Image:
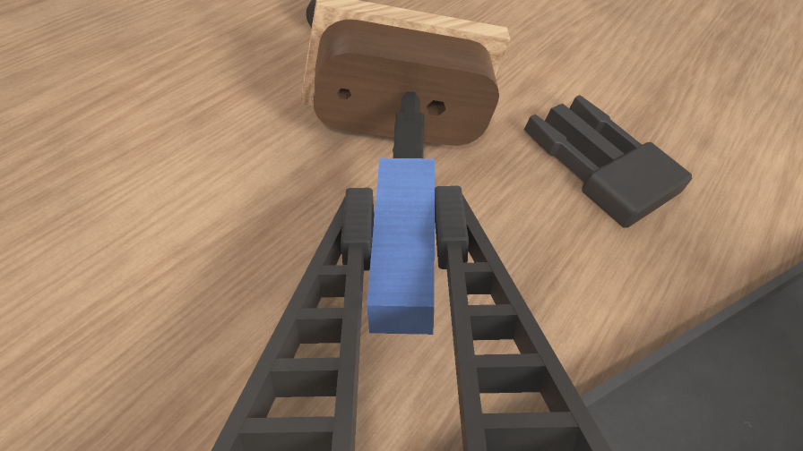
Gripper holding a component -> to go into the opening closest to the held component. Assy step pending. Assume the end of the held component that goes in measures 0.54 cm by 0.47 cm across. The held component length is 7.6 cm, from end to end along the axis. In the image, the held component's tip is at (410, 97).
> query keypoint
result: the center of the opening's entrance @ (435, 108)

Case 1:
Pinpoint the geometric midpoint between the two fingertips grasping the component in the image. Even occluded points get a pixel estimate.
(403, 201)

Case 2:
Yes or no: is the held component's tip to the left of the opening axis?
yes

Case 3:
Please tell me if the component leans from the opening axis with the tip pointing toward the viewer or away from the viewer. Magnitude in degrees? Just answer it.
1° away

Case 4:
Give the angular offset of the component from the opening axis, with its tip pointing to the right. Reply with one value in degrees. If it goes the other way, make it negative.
5

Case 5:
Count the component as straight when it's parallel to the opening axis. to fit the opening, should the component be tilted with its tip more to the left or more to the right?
left

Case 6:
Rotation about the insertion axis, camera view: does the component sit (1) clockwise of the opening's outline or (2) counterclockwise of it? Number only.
2

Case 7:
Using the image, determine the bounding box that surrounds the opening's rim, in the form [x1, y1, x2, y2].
[426, 100, 445, 115]

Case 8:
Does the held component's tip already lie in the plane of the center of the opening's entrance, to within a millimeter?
yes

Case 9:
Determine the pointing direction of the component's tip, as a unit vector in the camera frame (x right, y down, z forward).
[0.04, -0.74, 0.67]

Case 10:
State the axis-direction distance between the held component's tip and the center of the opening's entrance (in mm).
0.4

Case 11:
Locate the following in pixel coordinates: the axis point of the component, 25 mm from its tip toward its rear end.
(407, 157)

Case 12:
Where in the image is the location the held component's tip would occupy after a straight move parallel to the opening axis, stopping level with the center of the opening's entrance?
(410, 96)

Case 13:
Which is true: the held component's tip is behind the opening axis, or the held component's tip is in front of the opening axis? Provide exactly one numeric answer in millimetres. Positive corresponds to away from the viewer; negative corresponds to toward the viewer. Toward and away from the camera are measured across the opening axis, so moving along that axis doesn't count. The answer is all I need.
-5.3

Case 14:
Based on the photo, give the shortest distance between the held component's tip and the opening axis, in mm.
8.7
